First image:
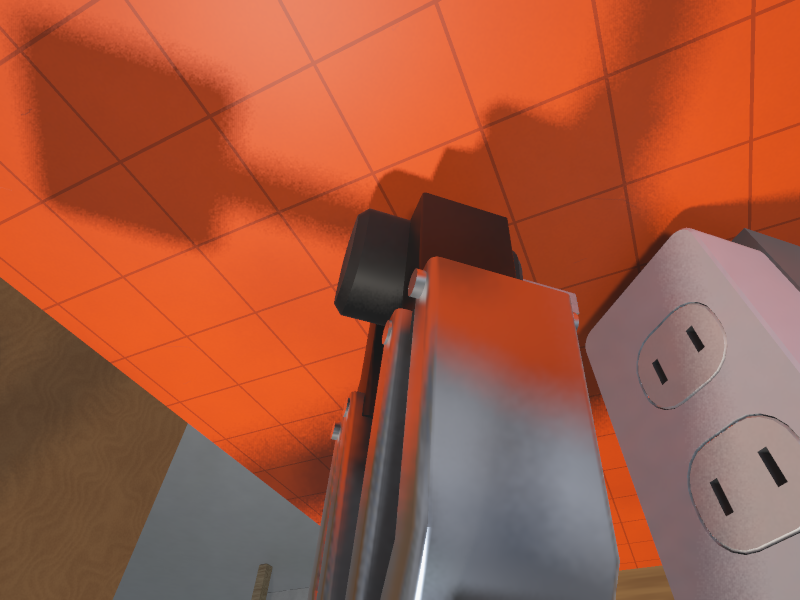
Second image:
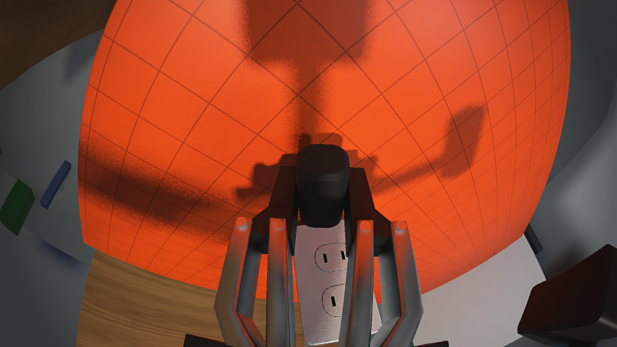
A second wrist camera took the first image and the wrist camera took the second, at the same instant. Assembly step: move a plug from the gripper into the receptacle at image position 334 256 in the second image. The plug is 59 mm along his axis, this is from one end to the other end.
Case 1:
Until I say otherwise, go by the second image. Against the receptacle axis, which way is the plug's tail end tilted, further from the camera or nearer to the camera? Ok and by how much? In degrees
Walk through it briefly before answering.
If it were straight, the plug would be seen about 30° from end-on
It's seen about 30° from end-on
Its tail end leans 30 - 30 = 0°
So: 0°
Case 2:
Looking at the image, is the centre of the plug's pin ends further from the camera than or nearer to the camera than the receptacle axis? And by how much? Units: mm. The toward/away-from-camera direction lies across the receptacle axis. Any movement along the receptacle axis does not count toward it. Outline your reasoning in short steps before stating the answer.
The second image: tip at [320, 226], receptacle at [334, 256]
The first image: tip at [563, 318], receptacle at [676, 355]
Let g be the gap along the axis, d the offset away from the second image's camera, and s the offset to the right in the second image
s ≈ -11.5 mm
In the second image it looks 17.4 mm out along the axis: 0.39 g + 0.92 d + 0.08 s = 17.4
In the first image it looks 27.3 mm out along the axis: 0.75 g + 0.38 d - 0.54 s = 27.3
Solving: g = 23.0 mm, d = 10.2 mm
So: 10.2 mm further
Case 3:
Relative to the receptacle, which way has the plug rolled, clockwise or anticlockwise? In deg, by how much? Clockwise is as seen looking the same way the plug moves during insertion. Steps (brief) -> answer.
Across its tip, its midline runs from [309, 226] to [331, 227]
Matched to the receptacle, that would run from [309, 228] to [330, 225]
So it's rolled about 10° clockwise
So: 10° clockwise
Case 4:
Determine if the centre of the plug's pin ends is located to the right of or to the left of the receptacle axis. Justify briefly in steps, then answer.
Tip at [320, 226], receptacle at [334, 256]
Gap along the axis ≈ 22.8 mm
Pushed straight in, it lands at [319, 242]
Its miss has a component of 16.1 px to the left
Scale that way ≈ 1.4 px/mm
Offset = 16.1 / 1.4 = 11.5 mm
So: Left
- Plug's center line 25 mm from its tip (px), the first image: [476, 295]
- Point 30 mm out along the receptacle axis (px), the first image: [567, 326]
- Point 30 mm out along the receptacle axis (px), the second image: [337, 237]
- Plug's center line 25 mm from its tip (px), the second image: [321, 204]
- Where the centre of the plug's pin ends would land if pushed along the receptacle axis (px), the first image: [636, 338]
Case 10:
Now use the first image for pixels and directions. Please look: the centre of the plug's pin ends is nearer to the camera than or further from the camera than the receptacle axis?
Further
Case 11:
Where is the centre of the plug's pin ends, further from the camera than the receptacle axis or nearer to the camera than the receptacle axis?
Further
